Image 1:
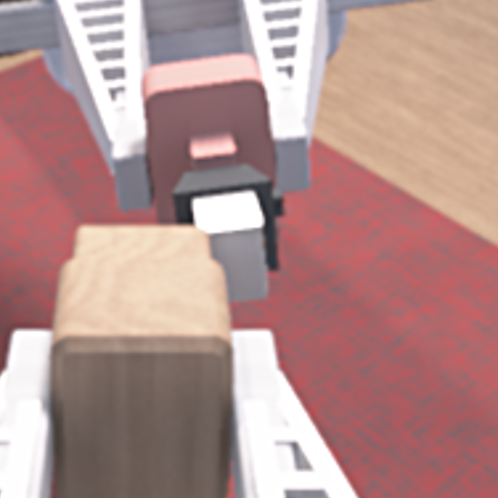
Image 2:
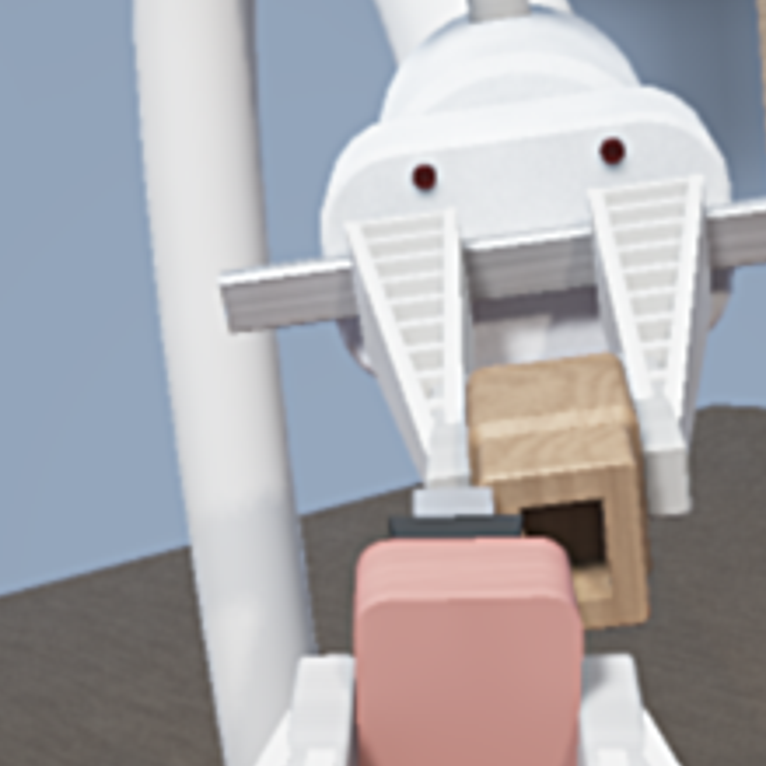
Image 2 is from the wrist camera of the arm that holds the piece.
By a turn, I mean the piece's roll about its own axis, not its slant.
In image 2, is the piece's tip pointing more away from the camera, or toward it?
away
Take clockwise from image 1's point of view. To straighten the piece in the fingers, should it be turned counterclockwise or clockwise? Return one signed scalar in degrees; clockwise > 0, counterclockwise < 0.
0
